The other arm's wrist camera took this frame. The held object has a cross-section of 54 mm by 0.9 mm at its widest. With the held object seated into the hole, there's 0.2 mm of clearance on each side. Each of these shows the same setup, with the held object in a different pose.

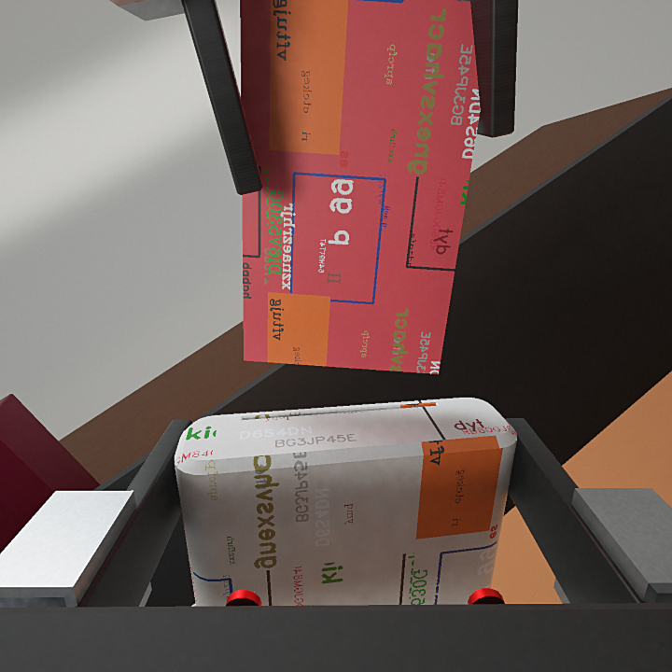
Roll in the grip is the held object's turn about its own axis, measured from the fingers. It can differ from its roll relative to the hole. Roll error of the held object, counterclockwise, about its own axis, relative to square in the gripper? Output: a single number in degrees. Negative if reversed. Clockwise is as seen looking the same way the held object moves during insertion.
-10
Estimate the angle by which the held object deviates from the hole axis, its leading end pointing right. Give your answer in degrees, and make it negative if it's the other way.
-3
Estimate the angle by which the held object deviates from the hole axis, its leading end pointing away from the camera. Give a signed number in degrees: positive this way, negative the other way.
-1

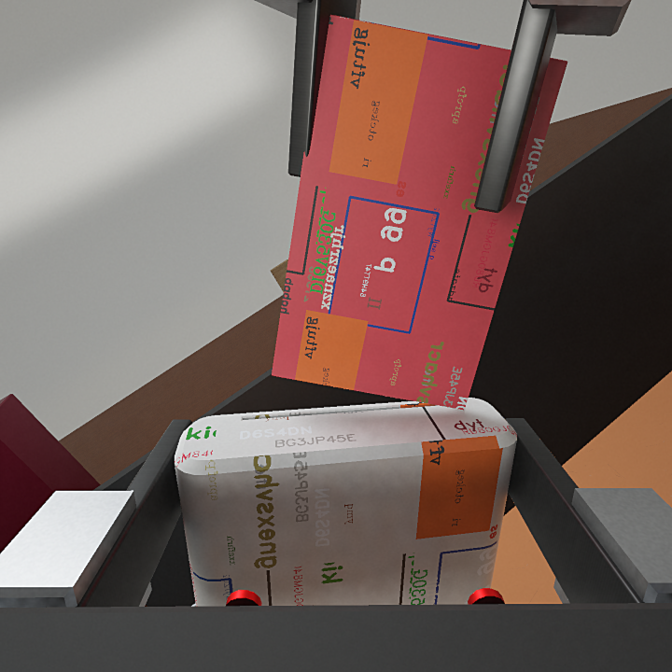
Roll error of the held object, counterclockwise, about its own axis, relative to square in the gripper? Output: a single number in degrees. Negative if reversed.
22
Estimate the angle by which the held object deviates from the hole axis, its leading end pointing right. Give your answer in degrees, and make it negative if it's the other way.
-10
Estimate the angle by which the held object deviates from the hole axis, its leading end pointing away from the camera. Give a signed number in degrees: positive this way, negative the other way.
-4

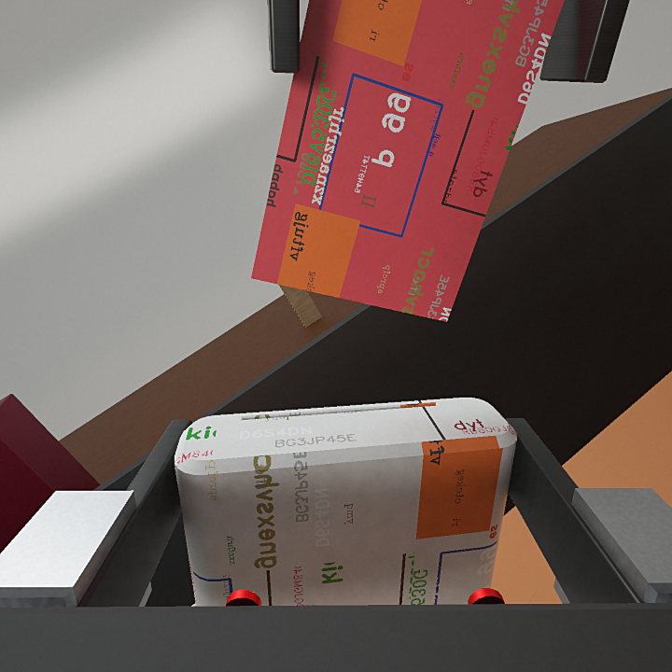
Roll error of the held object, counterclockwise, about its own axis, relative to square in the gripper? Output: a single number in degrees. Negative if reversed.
0
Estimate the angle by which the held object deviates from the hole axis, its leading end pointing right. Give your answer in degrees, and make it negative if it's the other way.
-15
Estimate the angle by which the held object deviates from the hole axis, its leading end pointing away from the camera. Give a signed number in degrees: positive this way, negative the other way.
-3

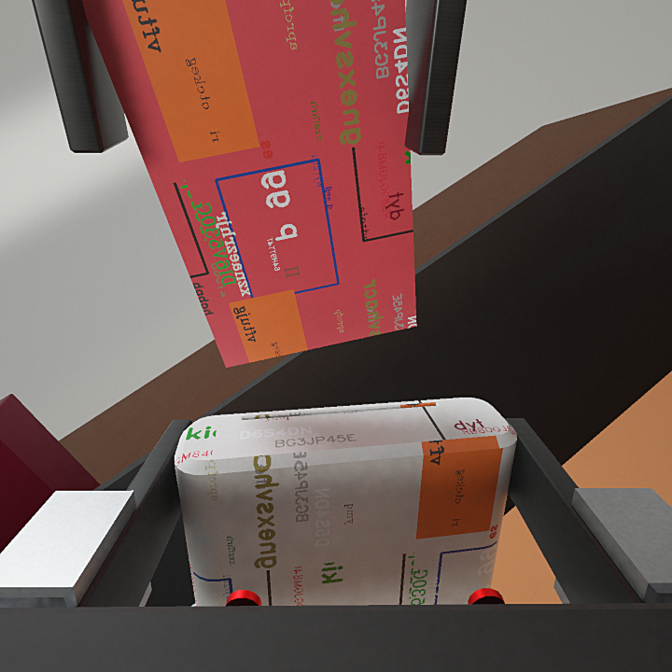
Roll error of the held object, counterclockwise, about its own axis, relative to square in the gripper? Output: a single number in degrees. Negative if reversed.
2
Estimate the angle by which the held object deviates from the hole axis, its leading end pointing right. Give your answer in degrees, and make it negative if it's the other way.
8
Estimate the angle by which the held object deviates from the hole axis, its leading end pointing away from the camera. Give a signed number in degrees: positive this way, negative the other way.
17

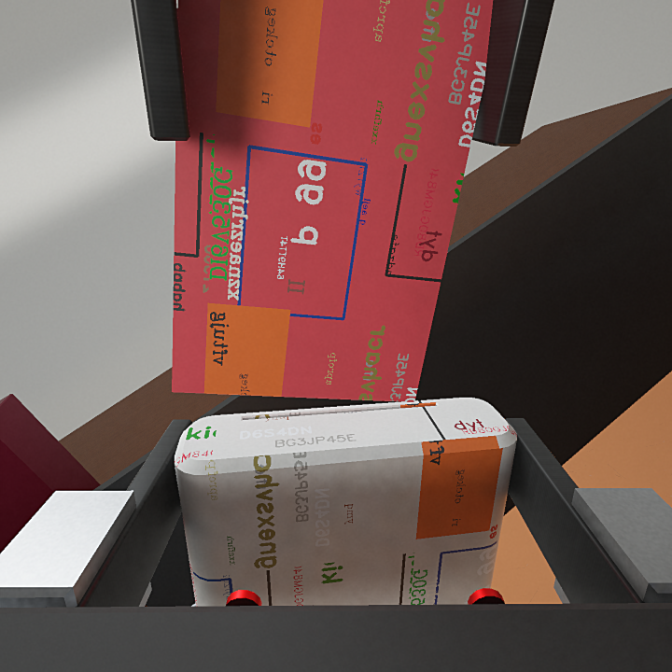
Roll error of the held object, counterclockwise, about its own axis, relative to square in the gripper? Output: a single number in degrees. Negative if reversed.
-7
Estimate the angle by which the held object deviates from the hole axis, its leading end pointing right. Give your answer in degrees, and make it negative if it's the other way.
-8
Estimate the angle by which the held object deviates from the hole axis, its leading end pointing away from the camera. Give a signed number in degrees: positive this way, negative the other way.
-1

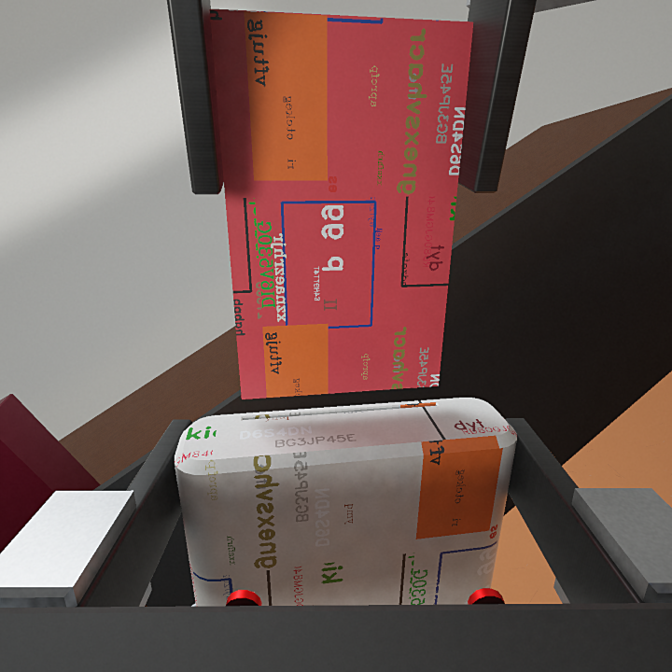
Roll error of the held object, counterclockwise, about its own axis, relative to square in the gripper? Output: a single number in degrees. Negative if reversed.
0
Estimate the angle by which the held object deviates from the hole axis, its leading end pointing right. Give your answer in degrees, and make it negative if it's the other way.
0
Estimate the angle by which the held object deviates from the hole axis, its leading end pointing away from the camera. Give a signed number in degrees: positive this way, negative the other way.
0

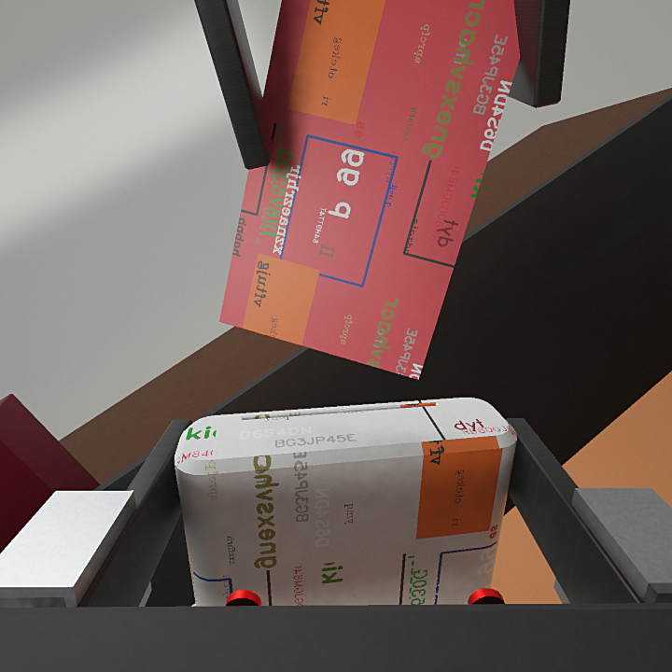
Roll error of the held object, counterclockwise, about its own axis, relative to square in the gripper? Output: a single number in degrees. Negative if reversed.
-8
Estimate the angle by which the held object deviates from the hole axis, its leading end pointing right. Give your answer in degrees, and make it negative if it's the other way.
-14
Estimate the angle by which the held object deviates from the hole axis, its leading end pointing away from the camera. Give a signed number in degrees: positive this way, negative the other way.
-7

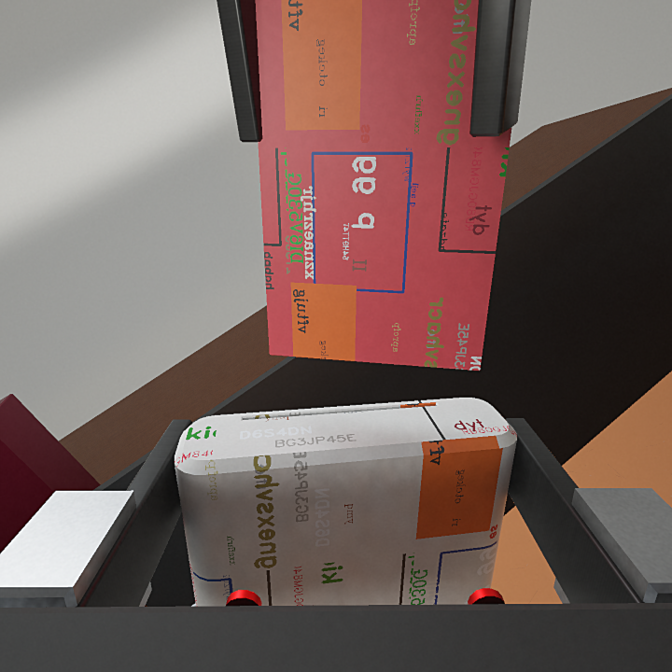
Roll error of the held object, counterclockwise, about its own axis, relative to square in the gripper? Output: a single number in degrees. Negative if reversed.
17
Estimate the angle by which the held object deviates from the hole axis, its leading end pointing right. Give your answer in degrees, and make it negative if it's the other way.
0
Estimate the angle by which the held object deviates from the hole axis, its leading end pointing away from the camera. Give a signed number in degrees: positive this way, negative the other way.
0
